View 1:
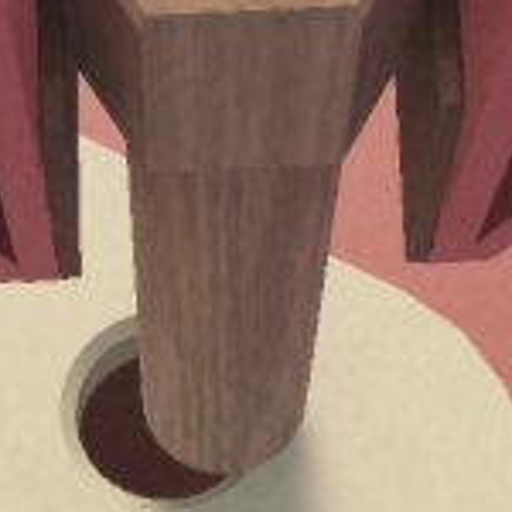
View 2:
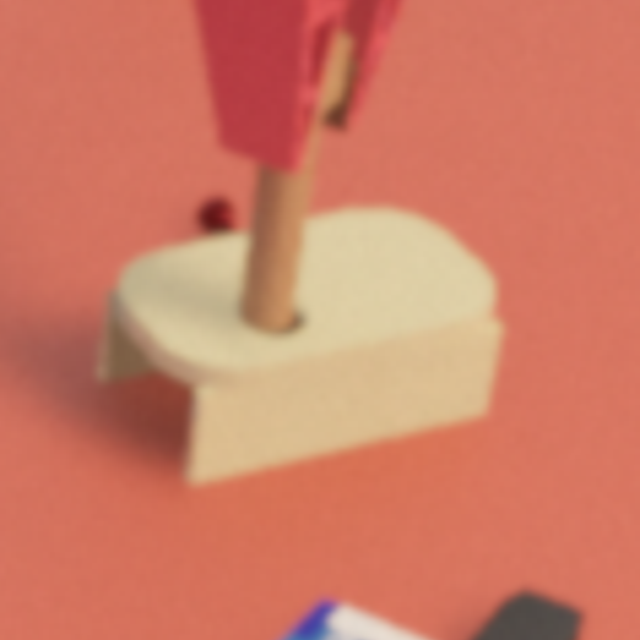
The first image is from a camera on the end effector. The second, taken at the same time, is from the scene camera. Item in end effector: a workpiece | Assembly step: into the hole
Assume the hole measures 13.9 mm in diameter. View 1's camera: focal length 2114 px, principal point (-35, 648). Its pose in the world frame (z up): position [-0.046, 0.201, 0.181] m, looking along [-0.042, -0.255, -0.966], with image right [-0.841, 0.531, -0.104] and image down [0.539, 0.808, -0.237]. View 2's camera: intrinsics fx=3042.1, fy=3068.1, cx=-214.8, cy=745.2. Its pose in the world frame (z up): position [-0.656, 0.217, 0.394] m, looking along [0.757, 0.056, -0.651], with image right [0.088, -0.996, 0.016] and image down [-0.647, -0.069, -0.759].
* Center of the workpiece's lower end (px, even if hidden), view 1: (224, 401)
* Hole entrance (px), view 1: (165, 408)
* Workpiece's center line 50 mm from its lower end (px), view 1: (237, 66)
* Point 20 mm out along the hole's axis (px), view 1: (161, 304)
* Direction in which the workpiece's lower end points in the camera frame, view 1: [0.10, 0.24, 0.97]
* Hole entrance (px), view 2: (273, 315)
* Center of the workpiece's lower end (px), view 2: (264, 320)
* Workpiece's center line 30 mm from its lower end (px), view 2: (280, 200)
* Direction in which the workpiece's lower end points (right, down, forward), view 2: [-0.02, 0.76, 0.65]
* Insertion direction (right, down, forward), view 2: [-0.02, 0.76, 0.65]
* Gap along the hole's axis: 1.0 mm
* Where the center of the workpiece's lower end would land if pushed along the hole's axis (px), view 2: (263, 324)
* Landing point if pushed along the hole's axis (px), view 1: (223, 406)

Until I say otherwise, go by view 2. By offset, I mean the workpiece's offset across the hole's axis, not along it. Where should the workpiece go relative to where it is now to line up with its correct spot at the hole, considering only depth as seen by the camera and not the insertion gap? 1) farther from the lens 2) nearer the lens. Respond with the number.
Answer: 1

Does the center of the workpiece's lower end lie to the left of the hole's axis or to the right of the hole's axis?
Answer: Left

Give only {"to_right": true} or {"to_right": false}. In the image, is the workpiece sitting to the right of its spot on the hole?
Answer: {"to_right": false}

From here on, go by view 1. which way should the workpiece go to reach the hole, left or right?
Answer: left

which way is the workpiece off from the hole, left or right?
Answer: right
